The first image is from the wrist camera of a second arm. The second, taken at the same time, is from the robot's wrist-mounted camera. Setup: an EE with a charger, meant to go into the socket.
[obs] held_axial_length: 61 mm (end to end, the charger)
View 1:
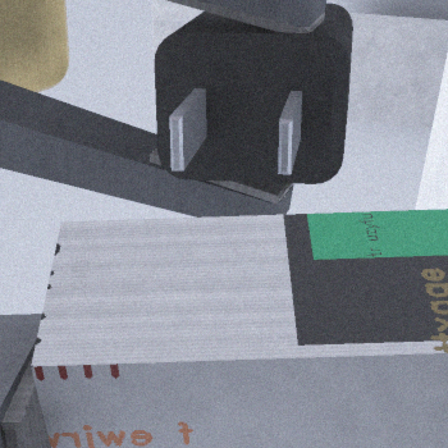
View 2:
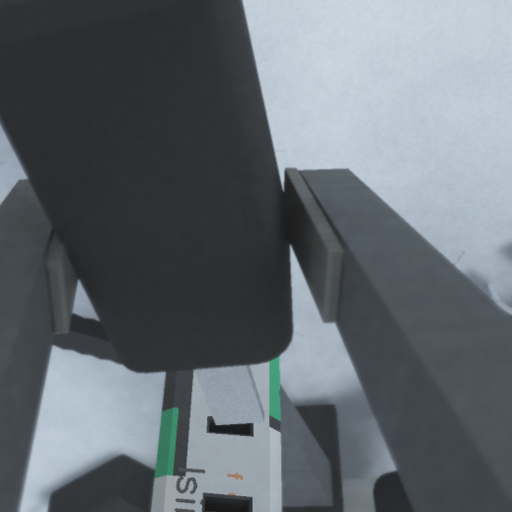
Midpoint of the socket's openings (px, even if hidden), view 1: (209, 281)
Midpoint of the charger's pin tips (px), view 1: (230, 146)
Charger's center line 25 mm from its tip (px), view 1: (254, 103)
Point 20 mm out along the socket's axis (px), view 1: (208, 172)
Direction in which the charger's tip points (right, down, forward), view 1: [-0.14, 0.47, -0.87]
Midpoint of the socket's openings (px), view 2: (228, 463)
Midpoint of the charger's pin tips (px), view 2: (242, 379)
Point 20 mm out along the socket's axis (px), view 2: (236, 410)
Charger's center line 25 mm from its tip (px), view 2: (197, 248)
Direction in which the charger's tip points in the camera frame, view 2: [0.26, 0.75, 0.61]
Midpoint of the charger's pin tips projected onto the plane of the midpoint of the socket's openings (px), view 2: (232, 449)
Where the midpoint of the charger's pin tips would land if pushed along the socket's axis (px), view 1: (235, 276)
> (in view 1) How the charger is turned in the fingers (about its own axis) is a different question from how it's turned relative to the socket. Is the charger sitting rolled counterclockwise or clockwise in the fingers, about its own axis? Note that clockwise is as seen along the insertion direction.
Clockwise
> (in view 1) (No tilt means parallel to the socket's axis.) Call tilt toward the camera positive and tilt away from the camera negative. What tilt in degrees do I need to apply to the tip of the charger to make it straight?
-15°
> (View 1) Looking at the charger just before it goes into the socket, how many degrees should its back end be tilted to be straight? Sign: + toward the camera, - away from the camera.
+15°
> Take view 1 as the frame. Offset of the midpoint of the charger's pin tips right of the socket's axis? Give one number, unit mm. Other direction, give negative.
2.5
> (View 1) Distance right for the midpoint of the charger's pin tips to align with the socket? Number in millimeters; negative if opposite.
-2.5
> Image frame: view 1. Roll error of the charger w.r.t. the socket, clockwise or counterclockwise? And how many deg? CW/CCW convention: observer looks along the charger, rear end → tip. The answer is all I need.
1° counterclockwise
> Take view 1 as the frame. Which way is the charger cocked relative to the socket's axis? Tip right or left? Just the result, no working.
Left
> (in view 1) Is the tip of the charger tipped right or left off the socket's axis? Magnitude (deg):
9° left
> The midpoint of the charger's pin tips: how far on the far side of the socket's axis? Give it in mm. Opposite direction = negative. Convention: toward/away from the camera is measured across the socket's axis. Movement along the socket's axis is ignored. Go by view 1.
-0.5
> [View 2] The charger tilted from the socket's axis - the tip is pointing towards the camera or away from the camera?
Towards
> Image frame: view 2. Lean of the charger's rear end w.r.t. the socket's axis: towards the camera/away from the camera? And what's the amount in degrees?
7° away
